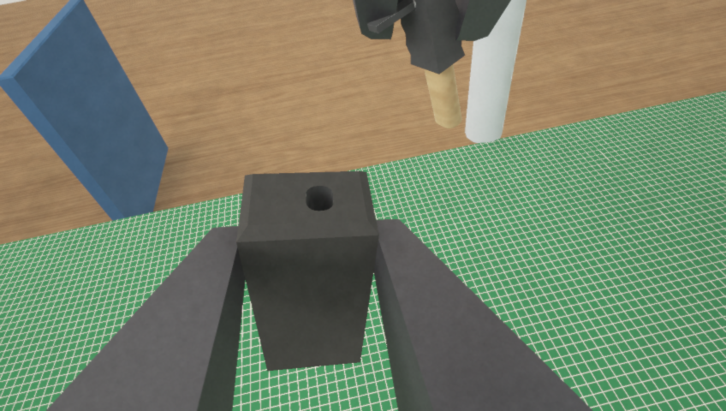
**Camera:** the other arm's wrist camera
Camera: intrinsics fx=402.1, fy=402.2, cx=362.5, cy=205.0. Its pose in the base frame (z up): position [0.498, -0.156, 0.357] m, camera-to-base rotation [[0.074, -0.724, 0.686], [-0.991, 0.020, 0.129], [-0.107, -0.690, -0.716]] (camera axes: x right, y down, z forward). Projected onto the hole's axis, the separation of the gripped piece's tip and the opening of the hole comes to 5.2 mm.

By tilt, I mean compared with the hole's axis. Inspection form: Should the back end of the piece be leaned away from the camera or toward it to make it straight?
The back end should be leaned 5° away from the camera.

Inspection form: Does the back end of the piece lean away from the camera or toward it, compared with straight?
The back end leans 5° toward the camera.

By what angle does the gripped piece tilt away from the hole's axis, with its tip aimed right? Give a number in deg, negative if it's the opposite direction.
21

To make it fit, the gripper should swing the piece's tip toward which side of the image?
Left

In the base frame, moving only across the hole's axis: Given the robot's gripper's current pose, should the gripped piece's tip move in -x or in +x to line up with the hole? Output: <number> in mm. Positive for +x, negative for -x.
-27

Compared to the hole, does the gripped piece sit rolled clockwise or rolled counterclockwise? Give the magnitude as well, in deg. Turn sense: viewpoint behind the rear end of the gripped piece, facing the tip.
29° counterclockwise

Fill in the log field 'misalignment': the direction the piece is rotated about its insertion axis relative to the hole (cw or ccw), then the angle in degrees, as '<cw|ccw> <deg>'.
ccw 29

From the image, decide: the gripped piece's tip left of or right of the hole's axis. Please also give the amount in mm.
27 mm right

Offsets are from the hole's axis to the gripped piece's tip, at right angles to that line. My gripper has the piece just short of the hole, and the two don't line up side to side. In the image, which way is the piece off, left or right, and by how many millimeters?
Right, 27 mm

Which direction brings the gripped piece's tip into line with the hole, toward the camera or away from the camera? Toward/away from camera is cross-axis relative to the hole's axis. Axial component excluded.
toward

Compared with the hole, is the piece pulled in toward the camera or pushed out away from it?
Pushed out

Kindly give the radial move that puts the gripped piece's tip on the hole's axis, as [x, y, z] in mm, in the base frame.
[-27.2, 28.3, 5.8]

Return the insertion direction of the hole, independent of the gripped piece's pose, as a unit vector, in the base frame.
[-0.03, 0.17, -0.98]

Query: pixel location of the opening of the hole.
(319, 197)

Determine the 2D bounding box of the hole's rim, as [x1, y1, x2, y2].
[305, 185, 333, 210]

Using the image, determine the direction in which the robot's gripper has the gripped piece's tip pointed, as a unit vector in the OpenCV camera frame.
[0.30, 0.65, 0.70]

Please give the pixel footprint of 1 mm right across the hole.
4.6

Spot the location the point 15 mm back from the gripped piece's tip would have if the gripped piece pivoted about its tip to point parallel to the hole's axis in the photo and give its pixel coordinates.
(463, 64)

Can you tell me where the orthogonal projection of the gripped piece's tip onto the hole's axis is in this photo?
(319, 179)
